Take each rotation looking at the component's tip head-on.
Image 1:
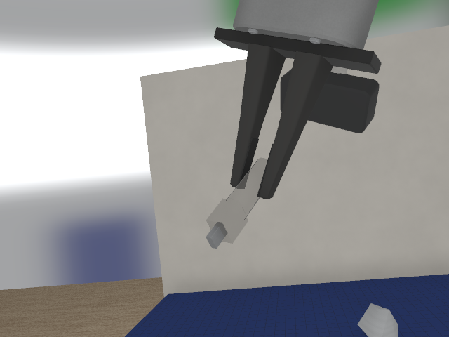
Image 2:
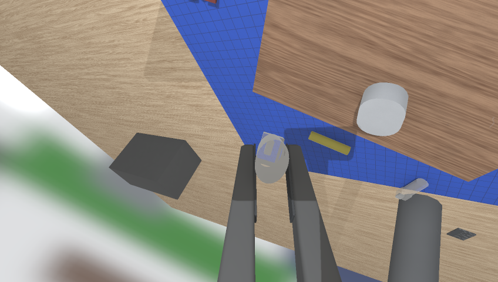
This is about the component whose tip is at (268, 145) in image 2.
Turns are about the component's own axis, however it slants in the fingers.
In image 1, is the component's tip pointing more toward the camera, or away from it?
toward
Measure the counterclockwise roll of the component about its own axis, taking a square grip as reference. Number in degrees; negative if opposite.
16.5
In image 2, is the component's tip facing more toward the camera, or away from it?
away
